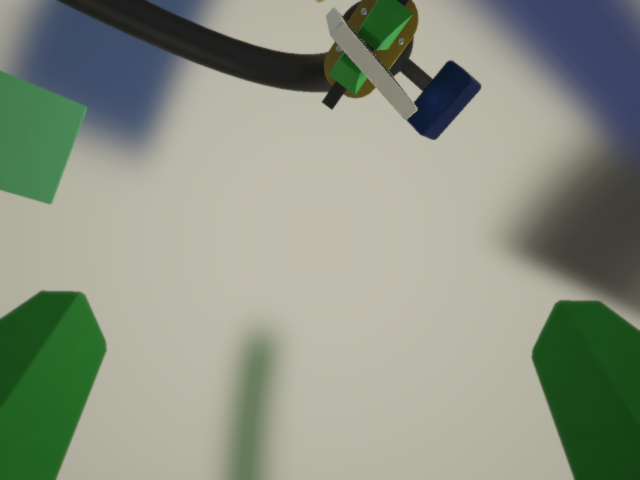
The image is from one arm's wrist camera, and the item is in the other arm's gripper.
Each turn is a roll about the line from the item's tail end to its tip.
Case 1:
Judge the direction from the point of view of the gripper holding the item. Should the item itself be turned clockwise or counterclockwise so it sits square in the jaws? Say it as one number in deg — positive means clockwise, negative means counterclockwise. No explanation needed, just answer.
12
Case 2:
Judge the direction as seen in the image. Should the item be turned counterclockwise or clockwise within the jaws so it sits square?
Counterclockwise
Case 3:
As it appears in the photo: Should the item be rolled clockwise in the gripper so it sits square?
No
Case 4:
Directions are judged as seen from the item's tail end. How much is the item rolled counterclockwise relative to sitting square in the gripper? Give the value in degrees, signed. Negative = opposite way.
12
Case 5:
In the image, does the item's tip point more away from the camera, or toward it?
Toward
